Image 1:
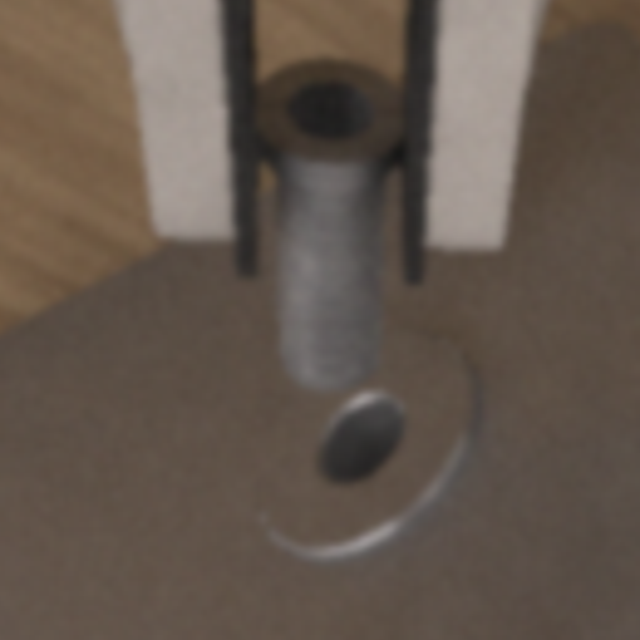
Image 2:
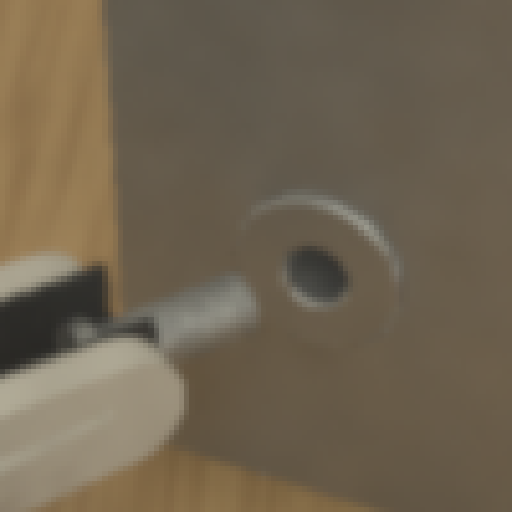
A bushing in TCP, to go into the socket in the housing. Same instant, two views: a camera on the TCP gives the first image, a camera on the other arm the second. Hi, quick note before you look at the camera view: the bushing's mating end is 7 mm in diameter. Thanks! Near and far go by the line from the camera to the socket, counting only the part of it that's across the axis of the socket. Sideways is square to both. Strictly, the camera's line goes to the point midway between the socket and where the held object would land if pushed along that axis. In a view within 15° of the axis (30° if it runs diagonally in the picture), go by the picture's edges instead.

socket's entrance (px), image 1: (359, 438)
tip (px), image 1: (330, 354)
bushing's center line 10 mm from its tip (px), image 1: (330, 240)
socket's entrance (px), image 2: (315, 277)
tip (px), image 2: (241, 304)
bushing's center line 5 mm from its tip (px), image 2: (201, 319)
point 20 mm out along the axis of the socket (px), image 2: (241, 385)
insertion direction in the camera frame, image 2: [0.42, -0.63, 0.65]
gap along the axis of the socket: 10.4 mm
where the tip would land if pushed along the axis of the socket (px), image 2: (279, 250)
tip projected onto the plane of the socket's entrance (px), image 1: (408, 441)

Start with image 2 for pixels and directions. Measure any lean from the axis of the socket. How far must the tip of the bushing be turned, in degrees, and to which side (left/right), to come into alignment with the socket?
30 degrees, left

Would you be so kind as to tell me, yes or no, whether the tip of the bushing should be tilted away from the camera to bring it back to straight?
Yes

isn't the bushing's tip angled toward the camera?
yes
